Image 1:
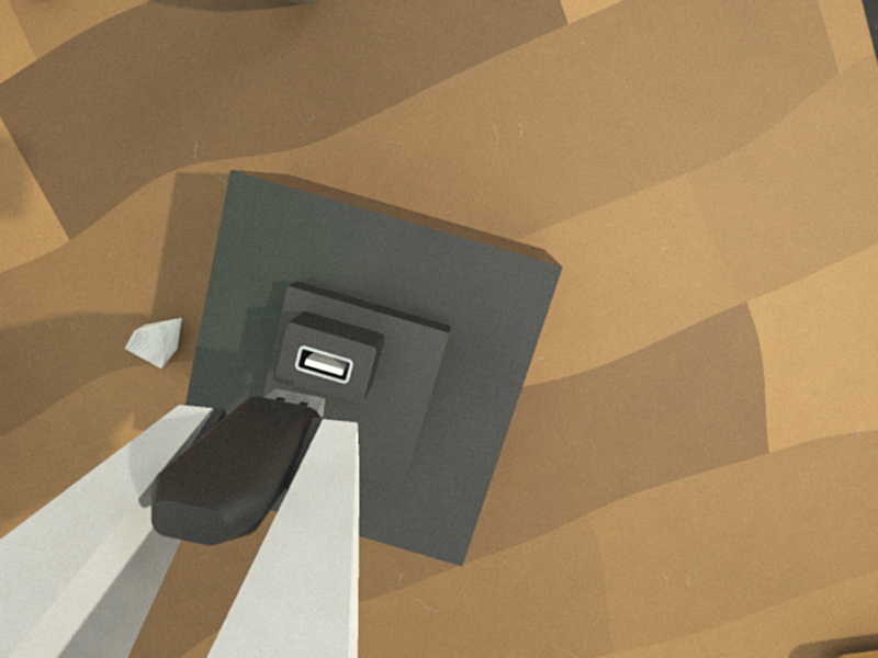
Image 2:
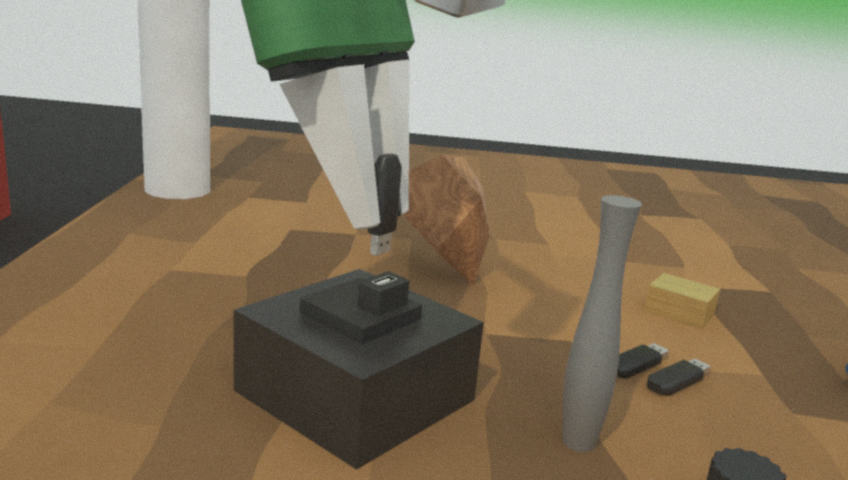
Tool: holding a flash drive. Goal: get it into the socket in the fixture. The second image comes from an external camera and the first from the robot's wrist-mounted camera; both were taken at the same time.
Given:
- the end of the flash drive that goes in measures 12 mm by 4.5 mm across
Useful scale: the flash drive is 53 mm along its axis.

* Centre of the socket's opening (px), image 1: (324,364)
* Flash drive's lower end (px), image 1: (298,402)
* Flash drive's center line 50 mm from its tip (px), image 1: (197,513)
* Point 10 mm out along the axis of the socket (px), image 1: (313,376)
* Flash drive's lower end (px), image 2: (380,252)
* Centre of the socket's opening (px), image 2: (384,280)
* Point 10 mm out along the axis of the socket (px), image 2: (385,262)
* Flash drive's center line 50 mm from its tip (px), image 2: (387,161)
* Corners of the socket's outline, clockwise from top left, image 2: (372,281), (389,276), (396,279), (379,284)
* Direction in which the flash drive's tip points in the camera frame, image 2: [-0.10, 0.94, 0.33]
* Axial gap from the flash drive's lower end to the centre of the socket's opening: 14 mm
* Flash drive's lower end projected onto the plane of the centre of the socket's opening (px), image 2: (378,276)
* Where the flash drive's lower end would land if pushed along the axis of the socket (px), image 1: (315,383)

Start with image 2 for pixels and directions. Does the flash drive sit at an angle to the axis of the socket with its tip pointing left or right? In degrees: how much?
Left, 1°

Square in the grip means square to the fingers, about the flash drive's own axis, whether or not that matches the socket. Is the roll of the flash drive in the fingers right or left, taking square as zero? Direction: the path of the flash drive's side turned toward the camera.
Left

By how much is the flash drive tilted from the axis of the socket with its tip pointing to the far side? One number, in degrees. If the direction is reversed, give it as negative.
0

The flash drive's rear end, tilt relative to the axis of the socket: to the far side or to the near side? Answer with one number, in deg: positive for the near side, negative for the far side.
0

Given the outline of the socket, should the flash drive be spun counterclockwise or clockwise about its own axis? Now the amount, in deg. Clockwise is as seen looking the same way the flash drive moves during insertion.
Clockwise, 6°

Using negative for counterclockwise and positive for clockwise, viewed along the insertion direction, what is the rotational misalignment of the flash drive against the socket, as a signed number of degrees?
-6°

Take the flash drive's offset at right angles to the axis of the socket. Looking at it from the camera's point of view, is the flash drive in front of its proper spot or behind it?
behind

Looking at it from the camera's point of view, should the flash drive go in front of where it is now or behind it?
front

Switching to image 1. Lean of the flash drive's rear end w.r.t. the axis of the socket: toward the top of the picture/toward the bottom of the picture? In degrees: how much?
Up, 1°

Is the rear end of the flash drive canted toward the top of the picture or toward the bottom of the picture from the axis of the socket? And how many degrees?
Up, 1°
